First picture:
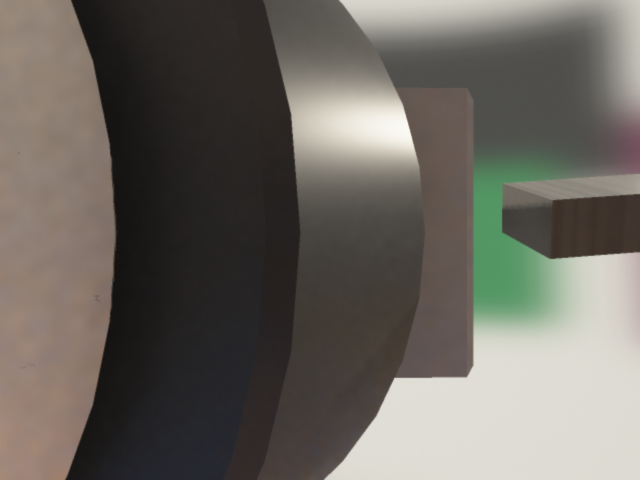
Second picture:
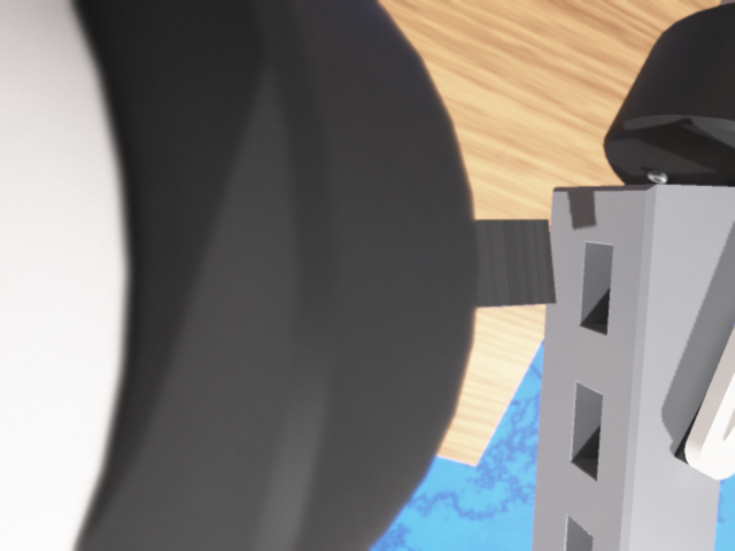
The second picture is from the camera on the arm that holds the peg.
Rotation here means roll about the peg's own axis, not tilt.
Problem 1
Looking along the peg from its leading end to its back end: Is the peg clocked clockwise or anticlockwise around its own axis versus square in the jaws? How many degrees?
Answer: Clockwise, 6 degrees
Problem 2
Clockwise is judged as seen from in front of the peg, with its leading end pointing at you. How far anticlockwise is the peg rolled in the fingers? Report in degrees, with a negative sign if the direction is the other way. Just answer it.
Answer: -6
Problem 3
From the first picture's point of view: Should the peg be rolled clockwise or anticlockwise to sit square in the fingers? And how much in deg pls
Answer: Anticlockwise, 6 degrees
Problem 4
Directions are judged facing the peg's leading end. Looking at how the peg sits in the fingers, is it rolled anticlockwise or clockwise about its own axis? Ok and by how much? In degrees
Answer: Clockwise, 6 degrees
